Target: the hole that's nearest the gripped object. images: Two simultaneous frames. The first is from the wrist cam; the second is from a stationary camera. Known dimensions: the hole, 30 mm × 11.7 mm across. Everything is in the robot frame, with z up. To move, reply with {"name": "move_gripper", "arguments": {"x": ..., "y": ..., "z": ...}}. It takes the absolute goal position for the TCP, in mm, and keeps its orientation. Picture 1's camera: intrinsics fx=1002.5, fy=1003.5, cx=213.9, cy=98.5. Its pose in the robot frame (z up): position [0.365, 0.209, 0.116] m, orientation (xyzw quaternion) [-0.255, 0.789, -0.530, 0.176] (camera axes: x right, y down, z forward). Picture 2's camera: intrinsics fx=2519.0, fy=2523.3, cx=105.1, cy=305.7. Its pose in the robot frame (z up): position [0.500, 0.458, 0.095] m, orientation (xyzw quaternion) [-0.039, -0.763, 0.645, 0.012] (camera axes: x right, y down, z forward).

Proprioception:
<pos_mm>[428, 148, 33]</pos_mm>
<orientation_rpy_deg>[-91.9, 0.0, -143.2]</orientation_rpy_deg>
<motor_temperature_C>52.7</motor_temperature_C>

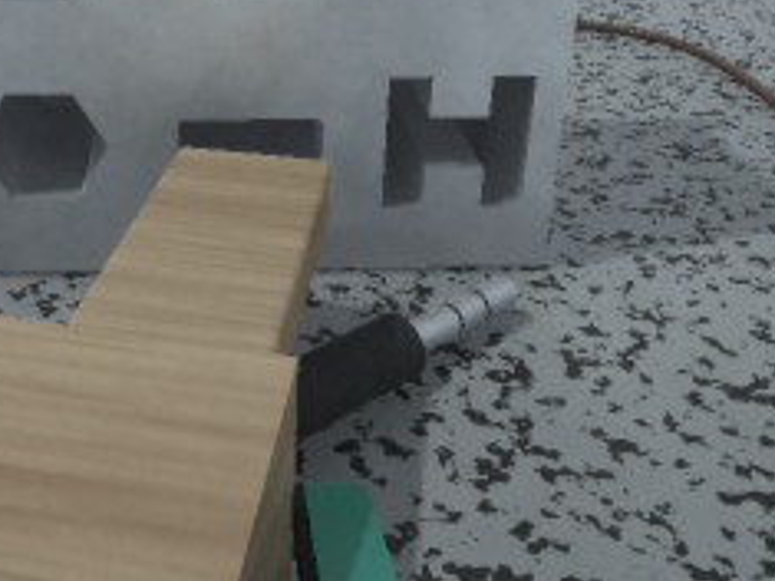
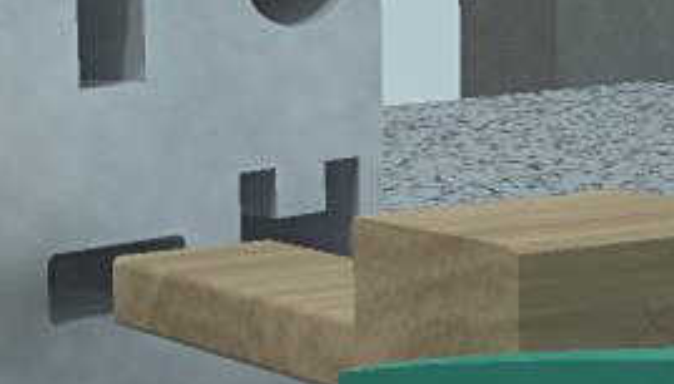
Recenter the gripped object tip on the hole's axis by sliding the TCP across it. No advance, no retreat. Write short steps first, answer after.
Now at [428, 148, 33]
Move by [0, 0, -1]
x: 428 + 0 = 428
y: 148 + 0 = 148
z: 33 - 1 = 32
Final answer: {"name": "move_gripper", "arguments": {"x": 428, "y": 148, "z": 32}}
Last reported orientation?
[-91.9, 0.0, -143.2]
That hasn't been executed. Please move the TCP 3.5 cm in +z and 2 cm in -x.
{"name": "move_gripper", "arguments": {"x": 408, "y": 148, "z": 68}}
